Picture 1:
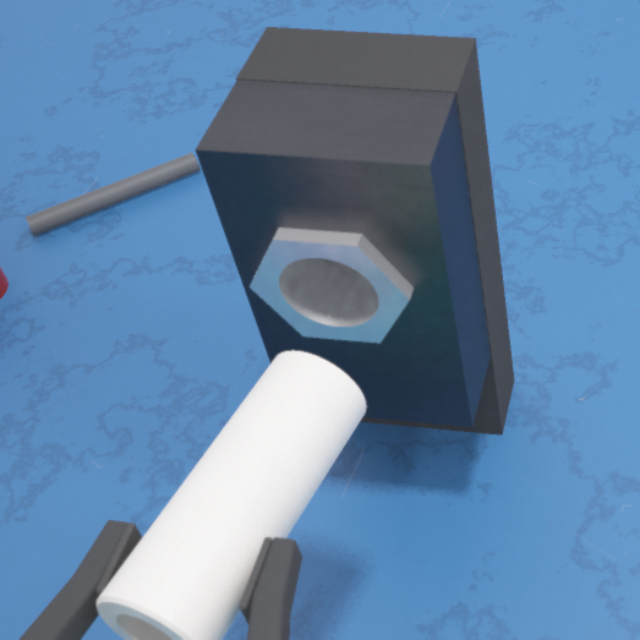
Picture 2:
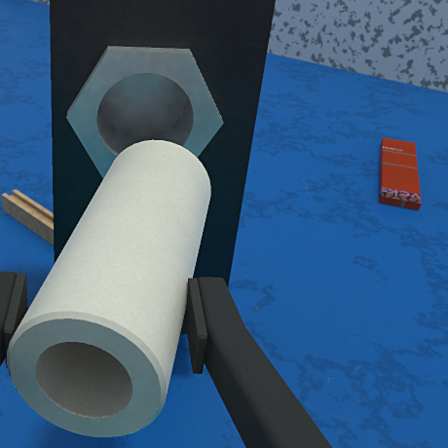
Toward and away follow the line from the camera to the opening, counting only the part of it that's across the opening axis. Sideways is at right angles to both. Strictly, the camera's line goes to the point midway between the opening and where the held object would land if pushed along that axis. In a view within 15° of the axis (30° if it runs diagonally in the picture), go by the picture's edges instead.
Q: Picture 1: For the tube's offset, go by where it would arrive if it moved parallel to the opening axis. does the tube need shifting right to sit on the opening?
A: no

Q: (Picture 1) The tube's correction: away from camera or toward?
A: Toward the camera.

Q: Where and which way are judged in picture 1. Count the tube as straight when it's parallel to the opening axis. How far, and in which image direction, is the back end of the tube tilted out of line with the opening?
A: 12° to the left

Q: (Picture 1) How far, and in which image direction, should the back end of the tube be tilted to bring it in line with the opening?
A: 12° to the right

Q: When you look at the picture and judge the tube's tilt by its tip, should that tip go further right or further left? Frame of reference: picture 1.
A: The tip should go further left.
